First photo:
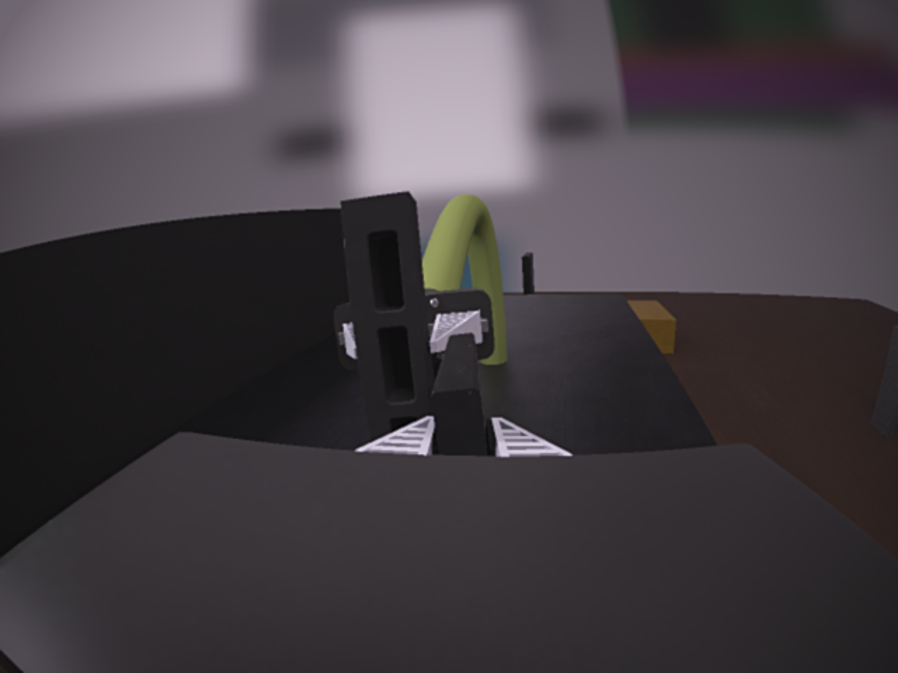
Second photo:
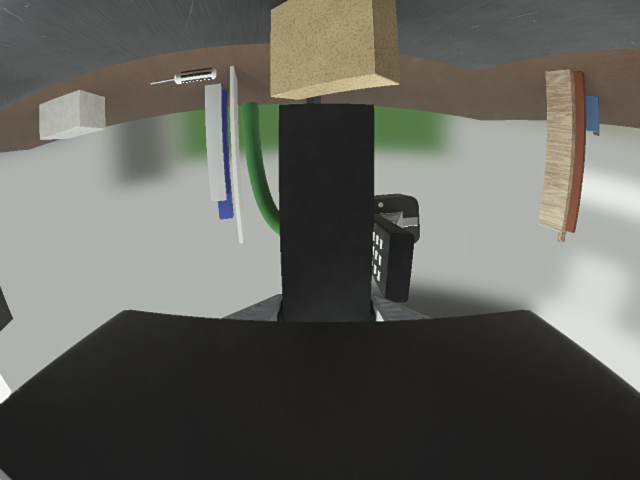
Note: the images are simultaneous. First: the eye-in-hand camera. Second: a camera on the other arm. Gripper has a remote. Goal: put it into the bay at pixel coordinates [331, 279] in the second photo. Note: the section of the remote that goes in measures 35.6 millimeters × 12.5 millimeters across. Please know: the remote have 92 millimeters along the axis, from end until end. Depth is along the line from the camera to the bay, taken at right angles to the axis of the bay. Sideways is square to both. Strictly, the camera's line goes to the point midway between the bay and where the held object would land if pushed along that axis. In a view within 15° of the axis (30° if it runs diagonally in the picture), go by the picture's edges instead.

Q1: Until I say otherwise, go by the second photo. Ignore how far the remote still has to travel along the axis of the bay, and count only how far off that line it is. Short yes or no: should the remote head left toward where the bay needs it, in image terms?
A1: Yes
